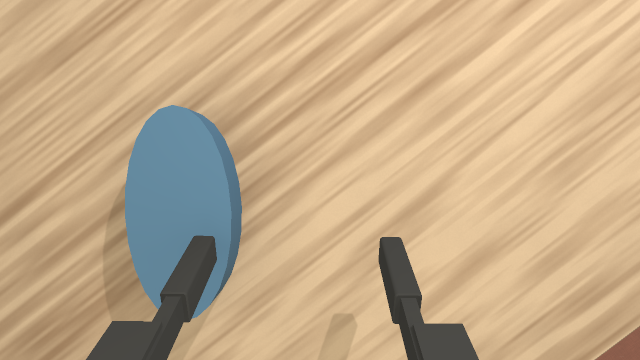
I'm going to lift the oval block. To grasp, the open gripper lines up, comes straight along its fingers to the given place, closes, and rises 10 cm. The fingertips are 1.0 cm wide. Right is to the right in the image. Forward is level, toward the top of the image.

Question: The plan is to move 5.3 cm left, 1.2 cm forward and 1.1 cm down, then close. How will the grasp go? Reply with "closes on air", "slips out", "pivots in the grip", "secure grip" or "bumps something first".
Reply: secure grip
